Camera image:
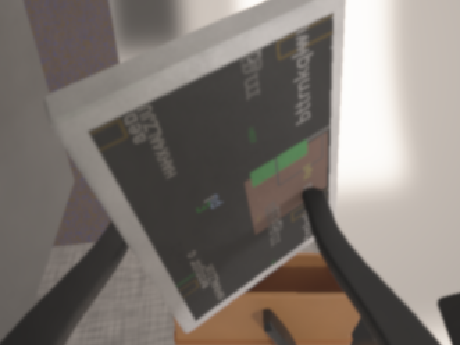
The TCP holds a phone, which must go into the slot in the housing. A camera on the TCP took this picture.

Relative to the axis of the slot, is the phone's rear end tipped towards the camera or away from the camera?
towards
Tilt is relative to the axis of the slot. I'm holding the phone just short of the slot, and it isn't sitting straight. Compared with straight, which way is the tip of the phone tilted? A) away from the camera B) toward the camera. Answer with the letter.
A
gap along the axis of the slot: 7 mm
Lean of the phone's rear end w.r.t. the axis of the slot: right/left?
left
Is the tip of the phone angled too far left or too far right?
Too far right
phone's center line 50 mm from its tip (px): (244,190)
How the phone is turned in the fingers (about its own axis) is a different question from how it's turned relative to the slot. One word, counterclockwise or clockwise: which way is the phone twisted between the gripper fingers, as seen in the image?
counterclockwise
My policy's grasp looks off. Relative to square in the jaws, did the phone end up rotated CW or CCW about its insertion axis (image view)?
CCW
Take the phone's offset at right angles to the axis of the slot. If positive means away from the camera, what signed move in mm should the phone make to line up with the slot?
+1 mm
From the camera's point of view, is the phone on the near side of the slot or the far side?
The near side.
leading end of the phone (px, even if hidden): (260,264)
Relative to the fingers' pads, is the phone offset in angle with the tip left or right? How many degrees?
right, 9.6°
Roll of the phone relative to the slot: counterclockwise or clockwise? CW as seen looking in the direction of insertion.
counterclockwise
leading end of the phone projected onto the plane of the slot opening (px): (259,273)
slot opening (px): (269,273)
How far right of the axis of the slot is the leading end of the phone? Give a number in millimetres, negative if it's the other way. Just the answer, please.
-4
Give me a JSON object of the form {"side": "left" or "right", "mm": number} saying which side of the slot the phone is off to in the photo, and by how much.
{"side": "left", "mm": 4}
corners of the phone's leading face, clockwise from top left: (177,310), (320,209), (334,224), (186,332)
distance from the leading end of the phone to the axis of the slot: 4 mm
